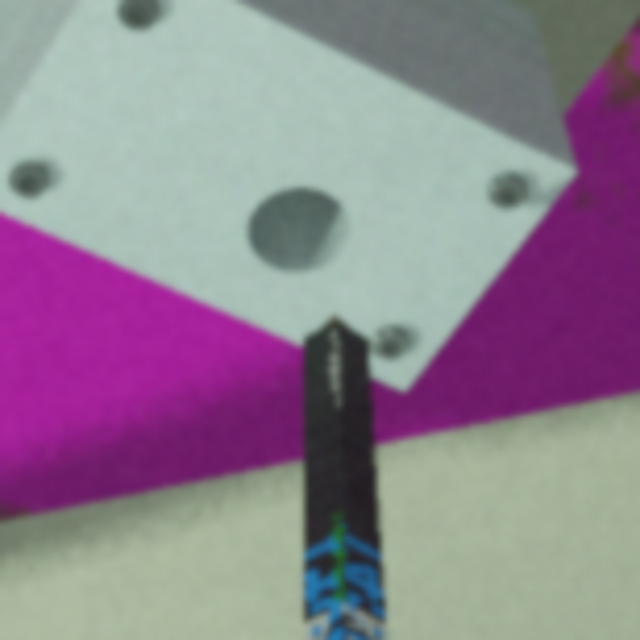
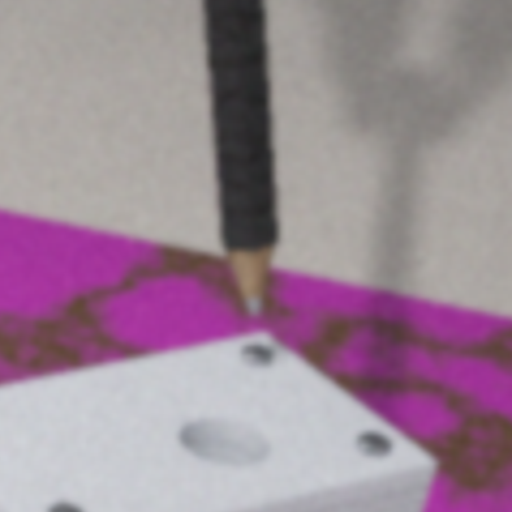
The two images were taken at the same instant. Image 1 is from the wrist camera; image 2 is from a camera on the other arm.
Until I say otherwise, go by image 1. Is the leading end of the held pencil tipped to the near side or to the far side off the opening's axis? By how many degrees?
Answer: 15 deg to the far side

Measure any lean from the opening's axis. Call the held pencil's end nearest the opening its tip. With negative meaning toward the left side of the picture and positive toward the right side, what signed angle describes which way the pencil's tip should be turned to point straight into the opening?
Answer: -2°

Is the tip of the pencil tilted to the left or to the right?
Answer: The tip is tilted to the right.
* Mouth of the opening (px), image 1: (298, 230)
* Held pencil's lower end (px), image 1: (334, 317)
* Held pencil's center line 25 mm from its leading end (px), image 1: (337, 419)
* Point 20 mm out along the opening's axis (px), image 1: (310, 342)
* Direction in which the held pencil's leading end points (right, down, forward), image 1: [-0.01, -0.34, 0.94]
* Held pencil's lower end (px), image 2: (254, 313)
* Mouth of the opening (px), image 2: (224, 441)
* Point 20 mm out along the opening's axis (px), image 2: (257, 301)
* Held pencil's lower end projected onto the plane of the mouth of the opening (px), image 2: (227, 431)
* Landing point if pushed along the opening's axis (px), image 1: (323, 224)

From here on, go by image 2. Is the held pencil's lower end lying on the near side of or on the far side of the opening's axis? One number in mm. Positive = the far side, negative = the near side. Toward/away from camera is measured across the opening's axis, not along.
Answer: 2.8

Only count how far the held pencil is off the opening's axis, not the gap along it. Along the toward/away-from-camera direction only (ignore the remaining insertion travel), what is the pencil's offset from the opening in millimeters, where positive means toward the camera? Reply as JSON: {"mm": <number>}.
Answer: {"mm": -2.8}
